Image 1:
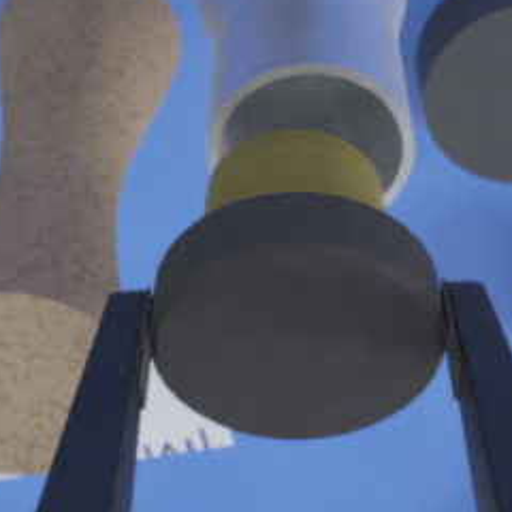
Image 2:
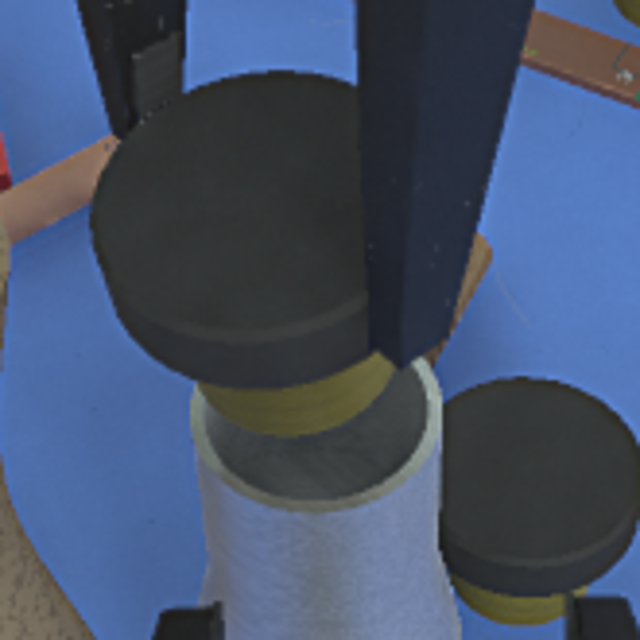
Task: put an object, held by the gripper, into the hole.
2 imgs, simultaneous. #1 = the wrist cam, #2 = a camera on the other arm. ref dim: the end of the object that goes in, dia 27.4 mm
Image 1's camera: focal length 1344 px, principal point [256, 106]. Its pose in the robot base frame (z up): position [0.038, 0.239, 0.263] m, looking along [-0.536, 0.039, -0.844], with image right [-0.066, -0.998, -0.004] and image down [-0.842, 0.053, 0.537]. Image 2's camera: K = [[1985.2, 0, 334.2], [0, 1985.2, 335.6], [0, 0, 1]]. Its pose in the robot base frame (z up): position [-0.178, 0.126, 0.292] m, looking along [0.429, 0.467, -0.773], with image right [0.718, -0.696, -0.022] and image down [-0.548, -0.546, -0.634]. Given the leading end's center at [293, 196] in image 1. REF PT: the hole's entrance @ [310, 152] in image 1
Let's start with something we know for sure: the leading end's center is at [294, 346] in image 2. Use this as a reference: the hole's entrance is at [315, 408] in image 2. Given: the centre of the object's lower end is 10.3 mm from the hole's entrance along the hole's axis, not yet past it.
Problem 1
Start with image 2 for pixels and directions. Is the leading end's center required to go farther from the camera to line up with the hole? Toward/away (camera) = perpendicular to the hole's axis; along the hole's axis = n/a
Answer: no
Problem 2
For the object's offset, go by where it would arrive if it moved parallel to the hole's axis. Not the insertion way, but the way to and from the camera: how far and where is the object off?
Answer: 2 mm too far from the camera
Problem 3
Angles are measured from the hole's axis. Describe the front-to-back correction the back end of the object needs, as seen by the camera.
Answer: Leaning away from the camera
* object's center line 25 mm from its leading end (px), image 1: [296, 326]
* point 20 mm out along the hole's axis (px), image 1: [314, 233]
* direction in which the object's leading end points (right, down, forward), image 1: [0.01, -0.63, 0.77]
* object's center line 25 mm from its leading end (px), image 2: [265, 219]
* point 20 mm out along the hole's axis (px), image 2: [311, 305]
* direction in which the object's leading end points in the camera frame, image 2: [0.11, 0.57, 0.81]
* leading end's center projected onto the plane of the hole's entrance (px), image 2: [297, 398]
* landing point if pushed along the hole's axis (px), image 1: [292, 156]
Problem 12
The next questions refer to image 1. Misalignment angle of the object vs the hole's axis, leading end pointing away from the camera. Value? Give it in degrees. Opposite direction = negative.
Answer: -6.8
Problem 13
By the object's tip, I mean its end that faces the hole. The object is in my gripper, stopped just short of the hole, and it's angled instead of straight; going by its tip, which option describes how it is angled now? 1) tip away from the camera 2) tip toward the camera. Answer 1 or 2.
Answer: 2
